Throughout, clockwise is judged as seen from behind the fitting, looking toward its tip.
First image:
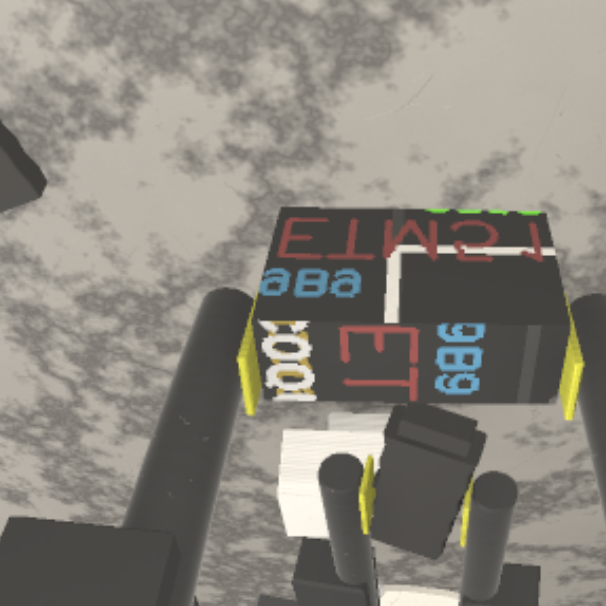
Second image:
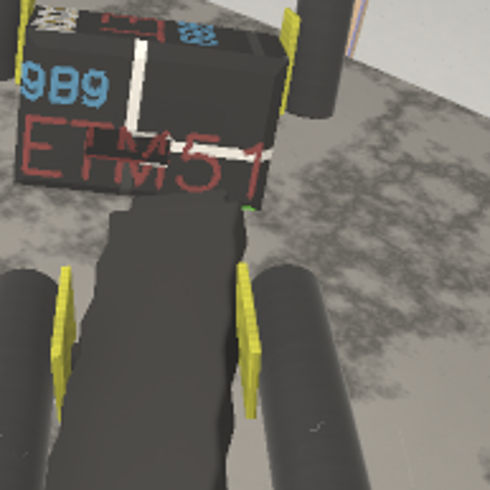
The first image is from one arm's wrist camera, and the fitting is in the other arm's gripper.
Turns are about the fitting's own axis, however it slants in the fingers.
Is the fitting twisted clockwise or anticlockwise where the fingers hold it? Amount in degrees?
Anticlockwise, 9.5°
